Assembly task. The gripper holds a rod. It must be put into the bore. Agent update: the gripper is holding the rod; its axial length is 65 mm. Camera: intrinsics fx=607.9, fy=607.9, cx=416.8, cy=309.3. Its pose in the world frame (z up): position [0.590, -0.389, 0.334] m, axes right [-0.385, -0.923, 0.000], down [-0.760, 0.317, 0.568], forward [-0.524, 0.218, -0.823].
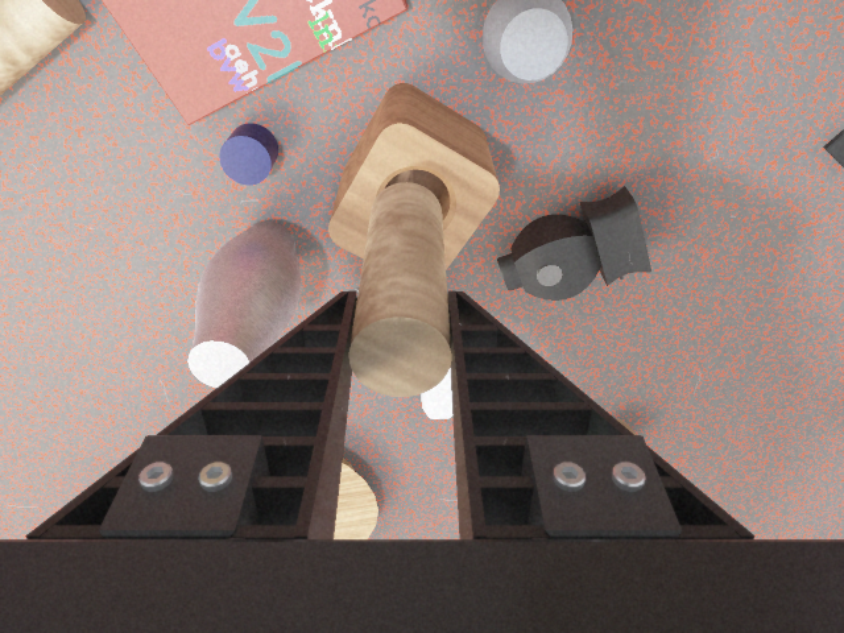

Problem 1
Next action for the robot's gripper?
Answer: Shift the rod 2.9 mm to the right and 9.4 mm away from the viewer. Then guide it straight in.
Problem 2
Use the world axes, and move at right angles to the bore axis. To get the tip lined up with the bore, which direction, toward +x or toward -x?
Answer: -x
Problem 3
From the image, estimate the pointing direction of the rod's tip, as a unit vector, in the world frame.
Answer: [0.00, 0.00, -1.00]
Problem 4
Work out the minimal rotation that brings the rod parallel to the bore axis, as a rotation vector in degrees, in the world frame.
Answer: [0, 0, 0]
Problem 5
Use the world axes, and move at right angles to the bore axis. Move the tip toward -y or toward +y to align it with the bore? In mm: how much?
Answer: +y, 1.2 mm
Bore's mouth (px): (415, 204)
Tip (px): (406, 215)
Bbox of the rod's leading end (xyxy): [371, 182, 441, 247]
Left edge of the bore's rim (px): (381, 204)
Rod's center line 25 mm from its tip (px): (404, 259)
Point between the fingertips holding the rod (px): (402, 303)
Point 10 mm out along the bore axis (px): (415, 218)
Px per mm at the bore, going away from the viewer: 2.7
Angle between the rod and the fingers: 0°
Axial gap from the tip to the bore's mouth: 27.9 mm
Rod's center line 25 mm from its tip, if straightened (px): (405, 259)
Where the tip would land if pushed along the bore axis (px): (407, 178)
